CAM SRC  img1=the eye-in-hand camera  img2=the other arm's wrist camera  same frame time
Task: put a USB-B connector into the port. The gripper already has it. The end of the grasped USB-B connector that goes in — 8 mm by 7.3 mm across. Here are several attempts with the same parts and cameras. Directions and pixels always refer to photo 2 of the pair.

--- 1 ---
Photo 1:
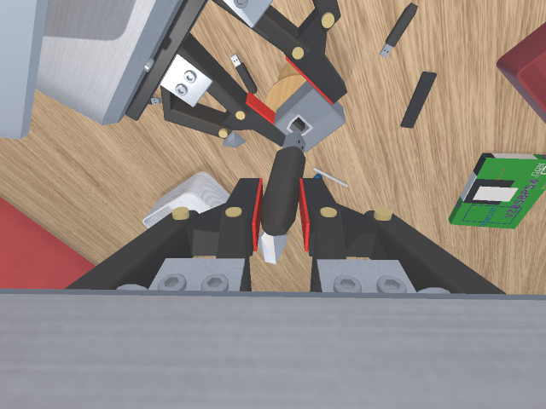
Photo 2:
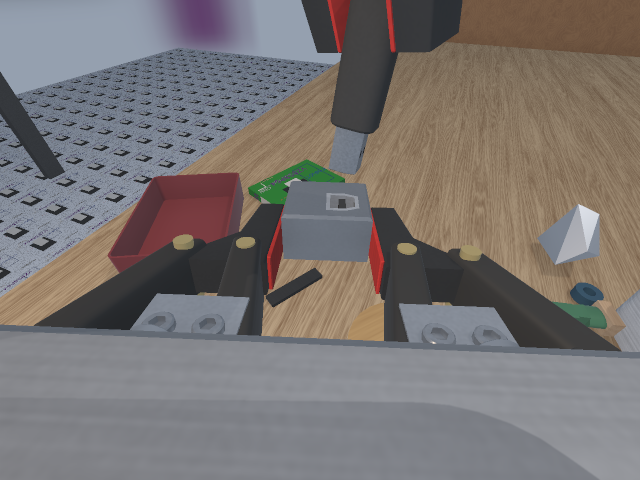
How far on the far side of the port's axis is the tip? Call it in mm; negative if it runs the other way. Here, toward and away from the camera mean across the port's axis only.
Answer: -1.8
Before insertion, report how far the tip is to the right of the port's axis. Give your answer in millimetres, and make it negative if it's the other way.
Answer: 0.1
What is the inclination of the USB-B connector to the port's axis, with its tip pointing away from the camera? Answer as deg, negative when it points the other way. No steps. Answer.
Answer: 1
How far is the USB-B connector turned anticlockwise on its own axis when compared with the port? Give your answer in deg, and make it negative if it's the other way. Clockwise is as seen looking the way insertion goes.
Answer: -19
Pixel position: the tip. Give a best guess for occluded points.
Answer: (345, 167)

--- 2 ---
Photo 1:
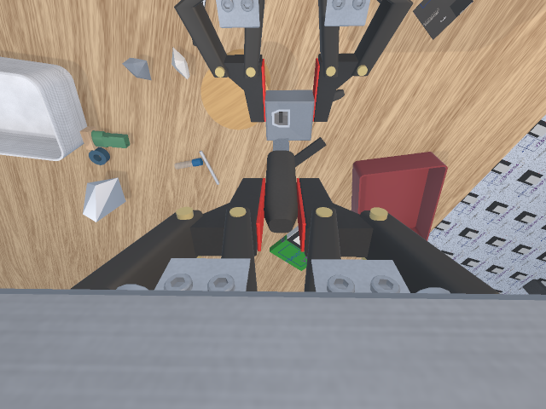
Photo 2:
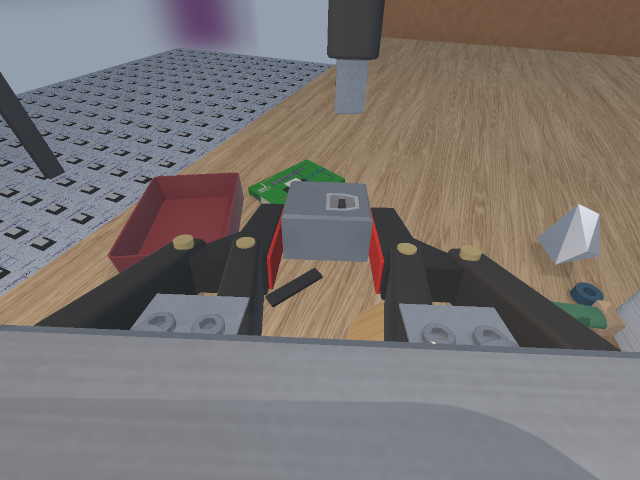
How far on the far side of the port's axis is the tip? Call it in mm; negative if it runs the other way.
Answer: 0.0
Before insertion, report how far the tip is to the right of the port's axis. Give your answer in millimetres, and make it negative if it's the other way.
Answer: 0.0
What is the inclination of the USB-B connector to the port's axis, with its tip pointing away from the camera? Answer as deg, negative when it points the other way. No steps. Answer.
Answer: 0
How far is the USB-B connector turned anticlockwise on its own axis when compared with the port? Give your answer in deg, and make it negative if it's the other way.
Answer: 0
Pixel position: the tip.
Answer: (348, 110)

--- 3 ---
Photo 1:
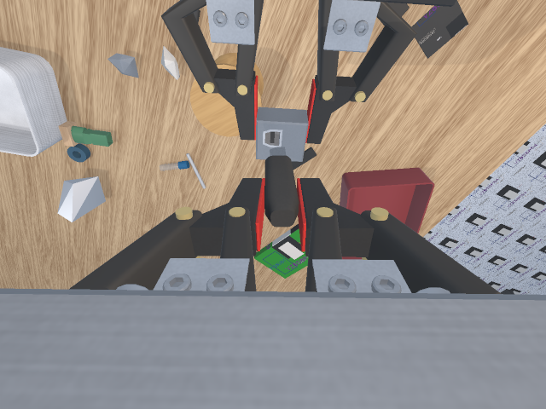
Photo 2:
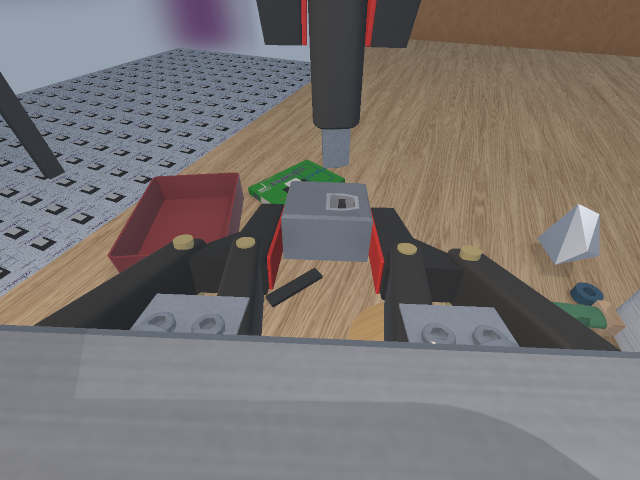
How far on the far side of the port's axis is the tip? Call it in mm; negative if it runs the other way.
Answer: 0.9
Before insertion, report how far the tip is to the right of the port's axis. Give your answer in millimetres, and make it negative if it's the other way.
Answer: -2.8
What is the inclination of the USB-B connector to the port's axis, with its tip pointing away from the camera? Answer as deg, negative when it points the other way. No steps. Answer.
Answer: 10
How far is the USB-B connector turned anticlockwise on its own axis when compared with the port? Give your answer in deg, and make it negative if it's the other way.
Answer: 4
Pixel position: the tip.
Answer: (335, 160)
